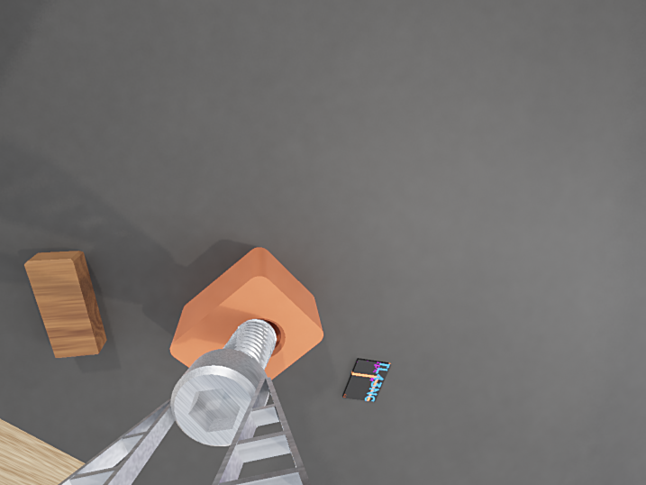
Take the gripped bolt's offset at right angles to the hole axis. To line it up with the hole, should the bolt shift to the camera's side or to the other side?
the other side
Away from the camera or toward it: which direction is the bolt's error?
Toward the camera.
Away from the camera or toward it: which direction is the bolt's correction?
Away from the camera.
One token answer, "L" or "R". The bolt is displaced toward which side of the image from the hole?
L
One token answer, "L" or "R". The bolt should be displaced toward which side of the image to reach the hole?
R
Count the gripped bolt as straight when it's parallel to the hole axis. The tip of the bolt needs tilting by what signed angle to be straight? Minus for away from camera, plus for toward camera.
+10°
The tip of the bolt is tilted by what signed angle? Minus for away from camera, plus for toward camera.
-10°
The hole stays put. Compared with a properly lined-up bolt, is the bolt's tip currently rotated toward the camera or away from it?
The tip is rotated 10° away from the camera.
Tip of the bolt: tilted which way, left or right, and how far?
13° to the right
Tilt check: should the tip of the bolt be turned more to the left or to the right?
left
